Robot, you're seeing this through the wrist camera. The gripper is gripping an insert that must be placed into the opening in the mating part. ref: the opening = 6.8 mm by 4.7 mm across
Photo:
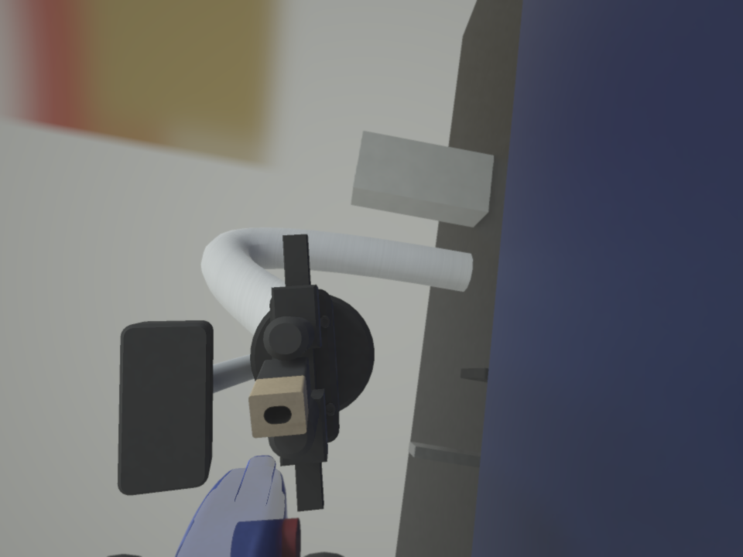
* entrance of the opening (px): x=277, y=415
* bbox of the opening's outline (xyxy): [263, 405, 291, 424]
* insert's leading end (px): x=262, y=462

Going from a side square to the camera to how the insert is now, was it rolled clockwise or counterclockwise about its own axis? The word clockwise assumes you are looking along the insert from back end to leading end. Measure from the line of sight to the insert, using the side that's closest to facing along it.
counterclockwise
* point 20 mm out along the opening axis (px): x=265, y=464

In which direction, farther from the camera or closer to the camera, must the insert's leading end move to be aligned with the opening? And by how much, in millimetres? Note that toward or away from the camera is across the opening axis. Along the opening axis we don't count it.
closer, 3.2 mm

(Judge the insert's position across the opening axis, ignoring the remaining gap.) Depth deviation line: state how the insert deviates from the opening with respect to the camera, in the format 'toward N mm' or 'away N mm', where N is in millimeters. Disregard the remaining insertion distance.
away 3.2 mm
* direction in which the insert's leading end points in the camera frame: [-0.06, -0.17, 0.98]
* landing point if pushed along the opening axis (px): x=272, y=426

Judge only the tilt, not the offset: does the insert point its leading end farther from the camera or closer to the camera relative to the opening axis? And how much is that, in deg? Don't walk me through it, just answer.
0 deg
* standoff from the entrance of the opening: 14.9 mm
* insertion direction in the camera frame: [-0.08, -0.17, 0.98]
